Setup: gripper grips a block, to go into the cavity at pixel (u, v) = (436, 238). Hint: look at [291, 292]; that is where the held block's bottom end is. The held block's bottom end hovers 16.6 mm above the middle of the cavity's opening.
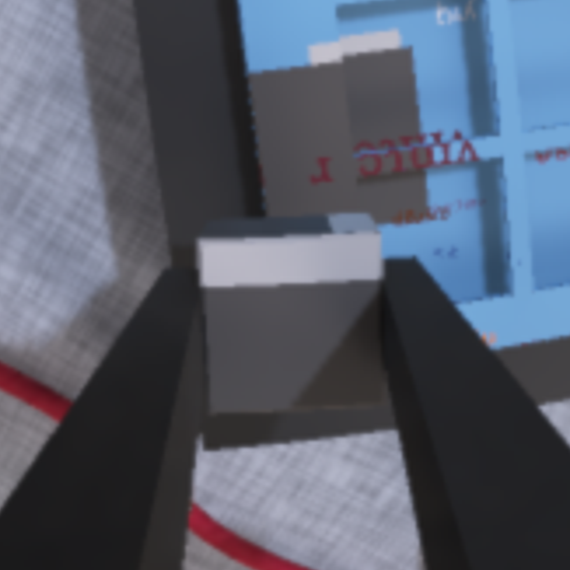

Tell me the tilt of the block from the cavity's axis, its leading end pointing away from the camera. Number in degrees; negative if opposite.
8

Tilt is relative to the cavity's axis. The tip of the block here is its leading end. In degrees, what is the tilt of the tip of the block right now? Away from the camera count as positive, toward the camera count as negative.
+8°

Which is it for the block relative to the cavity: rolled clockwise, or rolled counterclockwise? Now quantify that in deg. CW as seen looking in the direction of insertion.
5° clockwise

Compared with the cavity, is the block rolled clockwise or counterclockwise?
Clockwise

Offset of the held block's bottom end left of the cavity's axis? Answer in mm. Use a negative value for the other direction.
24.1

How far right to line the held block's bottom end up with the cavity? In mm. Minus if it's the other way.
24.1
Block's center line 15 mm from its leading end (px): [292, 316]
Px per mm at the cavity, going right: 6.0
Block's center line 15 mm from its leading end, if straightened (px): [293, 331]
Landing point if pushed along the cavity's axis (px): [289, 258]
